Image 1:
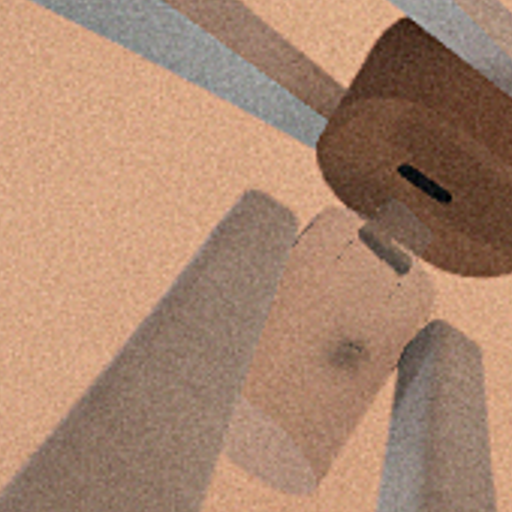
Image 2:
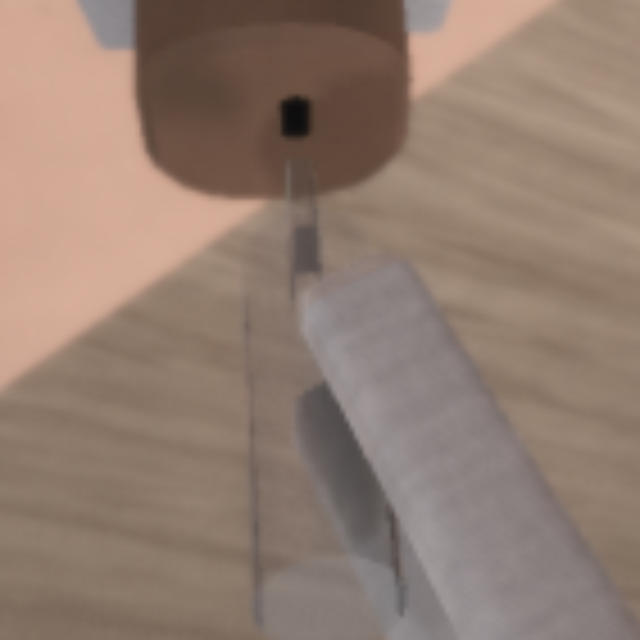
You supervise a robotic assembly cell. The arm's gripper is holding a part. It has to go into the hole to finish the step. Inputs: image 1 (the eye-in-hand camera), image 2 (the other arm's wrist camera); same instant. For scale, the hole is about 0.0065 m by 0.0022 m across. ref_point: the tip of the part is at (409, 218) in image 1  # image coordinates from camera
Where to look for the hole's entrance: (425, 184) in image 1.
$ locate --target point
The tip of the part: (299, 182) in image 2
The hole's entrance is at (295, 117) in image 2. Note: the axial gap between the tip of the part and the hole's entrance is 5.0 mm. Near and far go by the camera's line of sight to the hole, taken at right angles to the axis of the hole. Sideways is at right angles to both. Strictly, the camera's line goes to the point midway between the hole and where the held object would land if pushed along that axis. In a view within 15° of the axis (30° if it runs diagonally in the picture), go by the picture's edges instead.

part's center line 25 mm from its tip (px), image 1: (276, 394)
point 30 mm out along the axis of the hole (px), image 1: (313, 422)
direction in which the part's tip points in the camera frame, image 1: [0.38, -0.55, 0.74]
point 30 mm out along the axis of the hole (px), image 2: (322, 550)
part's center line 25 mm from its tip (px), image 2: (324, 528)
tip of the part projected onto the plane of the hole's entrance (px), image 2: (295, 118)
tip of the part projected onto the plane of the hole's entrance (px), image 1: (424, 184)
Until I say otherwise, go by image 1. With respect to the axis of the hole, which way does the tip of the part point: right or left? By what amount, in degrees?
right, 9°
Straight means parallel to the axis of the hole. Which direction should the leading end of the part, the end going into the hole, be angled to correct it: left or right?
left
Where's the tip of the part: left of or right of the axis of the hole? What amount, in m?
0.0000 m
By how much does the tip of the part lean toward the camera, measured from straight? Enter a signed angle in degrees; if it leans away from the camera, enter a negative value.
-3°
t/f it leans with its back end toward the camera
true
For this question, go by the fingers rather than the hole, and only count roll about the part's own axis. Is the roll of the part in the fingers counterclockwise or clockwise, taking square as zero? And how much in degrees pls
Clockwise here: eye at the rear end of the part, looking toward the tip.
0°
